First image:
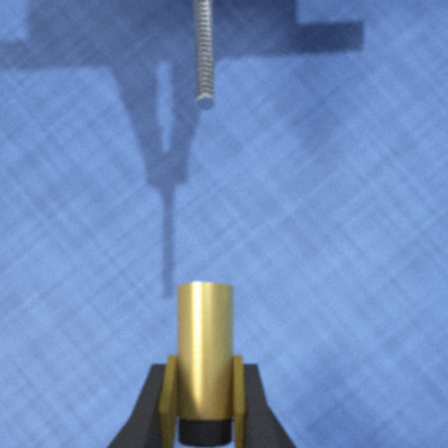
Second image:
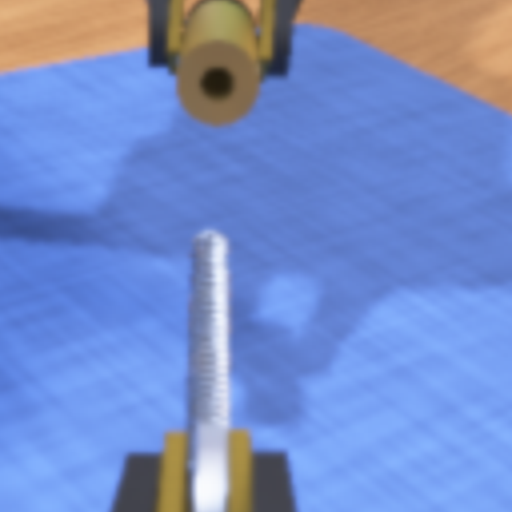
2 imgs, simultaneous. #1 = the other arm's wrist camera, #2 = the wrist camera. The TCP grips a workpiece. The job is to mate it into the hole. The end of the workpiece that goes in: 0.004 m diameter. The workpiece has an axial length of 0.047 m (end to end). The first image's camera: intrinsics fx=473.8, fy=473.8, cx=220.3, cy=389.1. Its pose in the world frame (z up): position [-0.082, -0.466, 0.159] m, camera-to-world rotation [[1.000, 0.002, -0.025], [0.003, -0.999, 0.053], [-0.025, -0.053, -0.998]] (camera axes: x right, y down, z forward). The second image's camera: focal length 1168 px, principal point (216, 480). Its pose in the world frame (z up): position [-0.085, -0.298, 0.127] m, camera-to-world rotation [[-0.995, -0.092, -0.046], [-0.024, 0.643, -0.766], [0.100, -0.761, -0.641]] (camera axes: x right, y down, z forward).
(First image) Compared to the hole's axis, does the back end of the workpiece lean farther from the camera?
Yes

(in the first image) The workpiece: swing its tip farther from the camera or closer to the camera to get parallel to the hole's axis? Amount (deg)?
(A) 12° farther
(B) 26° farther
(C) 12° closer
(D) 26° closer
A

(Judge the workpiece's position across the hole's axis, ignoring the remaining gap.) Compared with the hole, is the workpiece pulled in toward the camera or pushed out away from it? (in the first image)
Pushed out

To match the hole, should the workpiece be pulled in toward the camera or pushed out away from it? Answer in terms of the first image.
Pulled in

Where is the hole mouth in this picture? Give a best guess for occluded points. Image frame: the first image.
(205, 286)

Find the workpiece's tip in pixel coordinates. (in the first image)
(205, 104)

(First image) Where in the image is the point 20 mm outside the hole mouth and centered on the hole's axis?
(204, 177)

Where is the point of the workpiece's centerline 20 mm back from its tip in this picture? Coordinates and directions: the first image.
(203, 15)

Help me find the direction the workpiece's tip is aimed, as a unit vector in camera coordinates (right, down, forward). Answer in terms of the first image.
[0.02, 0.99, -0.14]

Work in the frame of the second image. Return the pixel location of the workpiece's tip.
(210, 246)

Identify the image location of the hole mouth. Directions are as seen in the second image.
(217, 84)

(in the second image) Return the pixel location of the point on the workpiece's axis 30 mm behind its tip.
(207, 445)

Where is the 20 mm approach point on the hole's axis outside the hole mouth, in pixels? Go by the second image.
(215, 131)

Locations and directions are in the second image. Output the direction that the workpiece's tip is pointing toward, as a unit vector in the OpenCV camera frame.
[0.00, -0.71, 0.71]

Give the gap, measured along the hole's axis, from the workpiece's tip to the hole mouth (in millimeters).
37 mm

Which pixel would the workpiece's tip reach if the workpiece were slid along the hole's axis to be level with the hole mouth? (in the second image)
(214, 138)

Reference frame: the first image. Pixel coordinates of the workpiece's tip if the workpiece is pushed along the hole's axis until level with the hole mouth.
(205, 292)
